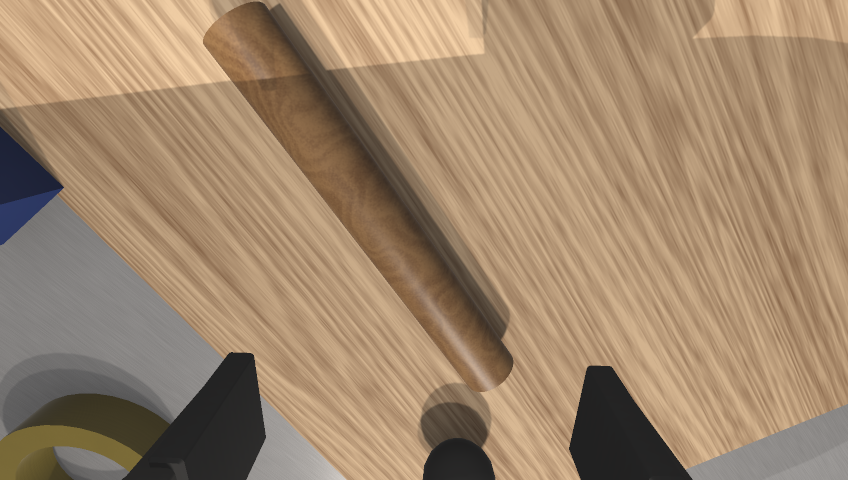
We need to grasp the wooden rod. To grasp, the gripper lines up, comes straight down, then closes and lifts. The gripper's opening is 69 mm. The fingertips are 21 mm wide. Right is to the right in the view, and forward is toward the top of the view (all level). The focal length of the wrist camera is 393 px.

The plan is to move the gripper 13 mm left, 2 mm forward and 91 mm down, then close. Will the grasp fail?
Yes

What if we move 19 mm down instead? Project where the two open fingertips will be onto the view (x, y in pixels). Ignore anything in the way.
[290, 343] and [551, 352]

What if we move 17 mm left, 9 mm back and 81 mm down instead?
[300, 271] and [464, 277]

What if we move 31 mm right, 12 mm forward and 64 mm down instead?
[414, 241] and [607, 248]

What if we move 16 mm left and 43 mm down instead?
[265, 298] and [479, 306]

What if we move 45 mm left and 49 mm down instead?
[185, 289] and [390, 296]

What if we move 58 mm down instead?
[326, 277] and [519, 284]

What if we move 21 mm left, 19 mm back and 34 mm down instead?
[249, 363] and [465, 371]
